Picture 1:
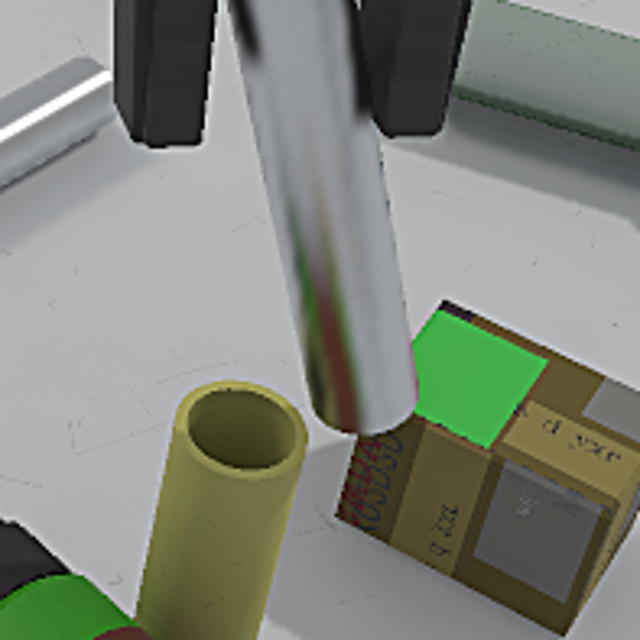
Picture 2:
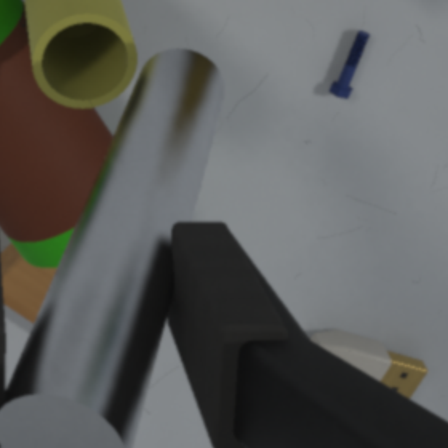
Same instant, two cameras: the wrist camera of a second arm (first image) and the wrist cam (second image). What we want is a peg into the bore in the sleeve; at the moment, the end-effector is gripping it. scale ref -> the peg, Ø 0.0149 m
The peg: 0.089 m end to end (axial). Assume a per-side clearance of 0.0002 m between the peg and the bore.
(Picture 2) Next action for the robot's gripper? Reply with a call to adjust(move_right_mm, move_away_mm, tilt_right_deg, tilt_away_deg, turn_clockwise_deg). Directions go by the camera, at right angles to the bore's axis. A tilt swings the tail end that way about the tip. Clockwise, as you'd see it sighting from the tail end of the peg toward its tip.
adjust(-14.7, -6.2, 17, 6, 0)

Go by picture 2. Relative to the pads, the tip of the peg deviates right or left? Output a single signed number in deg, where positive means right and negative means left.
18

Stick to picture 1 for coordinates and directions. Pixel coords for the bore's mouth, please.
(241, 428)

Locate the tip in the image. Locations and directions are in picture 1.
(364, 393)

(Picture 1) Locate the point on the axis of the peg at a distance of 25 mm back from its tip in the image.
(341, 272)

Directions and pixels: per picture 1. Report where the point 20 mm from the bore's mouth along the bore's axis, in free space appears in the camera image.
(264, 329)

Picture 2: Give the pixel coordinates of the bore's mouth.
(84, 62)

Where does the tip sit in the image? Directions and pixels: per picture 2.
(181, 88)

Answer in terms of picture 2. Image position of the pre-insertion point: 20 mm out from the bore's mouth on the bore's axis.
(96, 115)

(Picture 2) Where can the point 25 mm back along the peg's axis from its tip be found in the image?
(157, 158)

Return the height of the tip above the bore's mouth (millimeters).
7.6 mm

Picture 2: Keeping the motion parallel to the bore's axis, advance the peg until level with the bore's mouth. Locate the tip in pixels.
(173, 68)

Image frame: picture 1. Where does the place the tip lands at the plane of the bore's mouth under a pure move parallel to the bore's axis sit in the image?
(353, 429)

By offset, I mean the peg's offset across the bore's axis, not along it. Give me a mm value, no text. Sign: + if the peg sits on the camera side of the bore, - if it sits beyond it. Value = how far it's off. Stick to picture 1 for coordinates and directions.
-5.5
